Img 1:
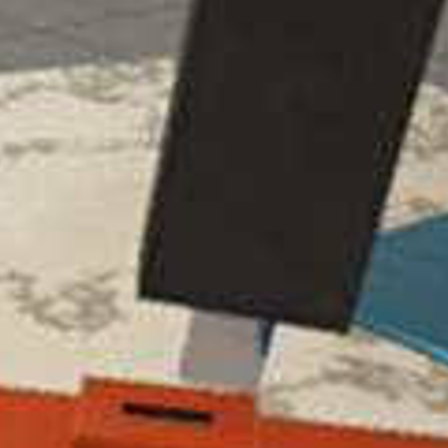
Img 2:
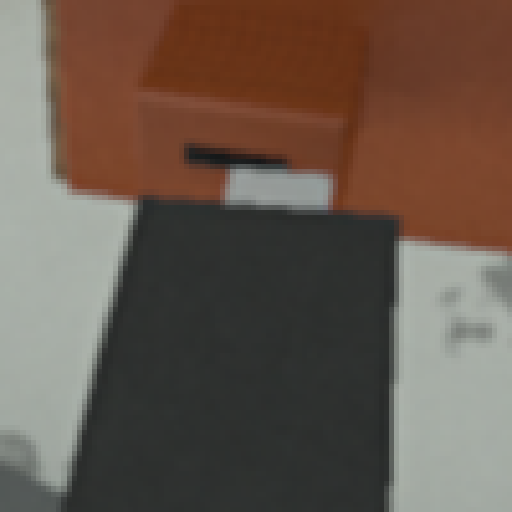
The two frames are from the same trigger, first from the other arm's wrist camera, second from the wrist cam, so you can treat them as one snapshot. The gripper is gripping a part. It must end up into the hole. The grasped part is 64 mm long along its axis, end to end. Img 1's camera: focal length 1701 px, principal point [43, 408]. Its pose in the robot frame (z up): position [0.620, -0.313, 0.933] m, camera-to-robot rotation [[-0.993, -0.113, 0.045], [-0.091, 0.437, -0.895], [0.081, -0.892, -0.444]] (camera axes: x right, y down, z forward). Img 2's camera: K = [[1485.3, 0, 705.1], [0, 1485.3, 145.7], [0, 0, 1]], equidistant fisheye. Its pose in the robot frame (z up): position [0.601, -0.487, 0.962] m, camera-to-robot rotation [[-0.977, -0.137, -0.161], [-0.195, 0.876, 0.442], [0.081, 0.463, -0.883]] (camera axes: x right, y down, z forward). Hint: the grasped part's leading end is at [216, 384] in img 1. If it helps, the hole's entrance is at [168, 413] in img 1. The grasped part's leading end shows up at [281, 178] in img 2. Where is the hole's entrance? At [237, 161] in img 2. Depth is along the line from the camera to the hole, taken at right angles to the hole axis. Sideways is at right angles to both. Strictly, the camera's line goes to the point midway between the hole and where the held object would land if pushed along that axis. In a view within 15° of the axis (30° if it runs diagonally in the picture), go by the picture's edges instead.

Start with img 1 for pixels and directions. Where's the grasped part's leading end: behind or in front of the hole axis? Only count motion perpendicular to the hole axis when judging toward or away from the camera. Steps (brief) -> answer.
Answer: Img 1: leading end at [216, 384], hole at [168, 413]
Img 2: leading end at [281, 178], hole at [237, 161]
Let g be the gap along the axis, d the offset away from img 1's camera, and s the offset to the right in img 1
s ≈ 3.5 mm
In img 1 it looks 2.8 mm out along the axis: 0.82 g + 0.58 d - 0.01 s = 2.8
In img 2 it looks 0.1 mm out along the axis: 0.64 g - 0.76 d - 0.14 s = 0.1
Solving: g = 2.5 mm, d = 1.3 mm
Final answer: behind
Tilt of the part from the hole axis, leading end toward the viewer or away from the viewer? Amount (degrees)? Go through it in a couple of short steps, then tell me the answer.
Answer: If it were straight, the part would be seen about 56° from end-on
It's seen about 59° from end-on
Its rear end leans 59 - 56 = 3° away from the viewer, so its leading end points toward the viewer
Final answer: toward, 3°
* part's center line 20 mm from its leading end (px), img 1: [272, 159]
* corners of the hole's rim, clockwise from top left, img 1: [125, 403], [211, 413], [211, 422], [124, 412]
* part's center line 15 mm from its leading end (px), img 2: [259, 328]
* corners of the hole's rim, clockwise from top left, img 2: [188, 147], [286, 160], [285, 175], [188, 161]
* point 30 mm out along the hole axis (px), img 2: [135, 496]
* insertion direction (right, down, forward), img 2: [-0.05, -0.59, 0.80]
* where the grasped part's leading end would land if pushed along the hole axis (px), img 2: [288, 155]
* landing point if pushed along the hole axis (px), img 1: [212, 410]
